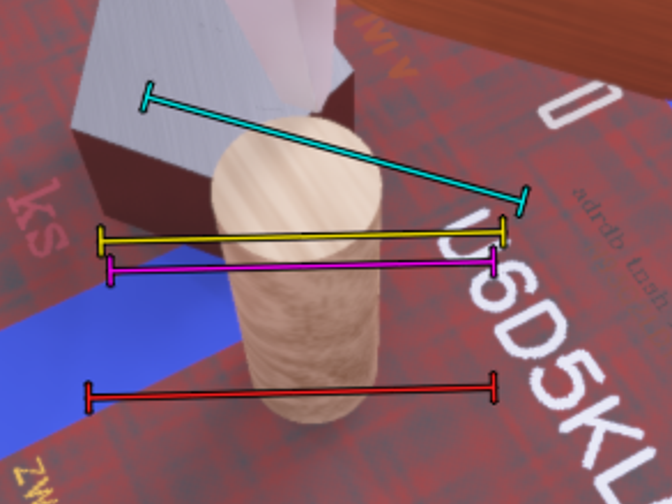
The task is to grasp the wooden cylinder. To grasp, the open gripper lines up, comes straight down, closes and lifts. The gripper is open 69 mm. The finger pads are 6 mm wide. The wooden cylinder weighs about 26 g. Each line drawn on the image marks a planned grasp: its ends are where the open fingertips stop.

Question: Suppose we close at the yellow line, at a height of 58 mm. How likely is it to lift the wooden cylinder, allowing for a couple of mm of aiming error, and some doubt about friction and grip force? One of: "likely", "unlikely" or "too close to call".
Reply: likely
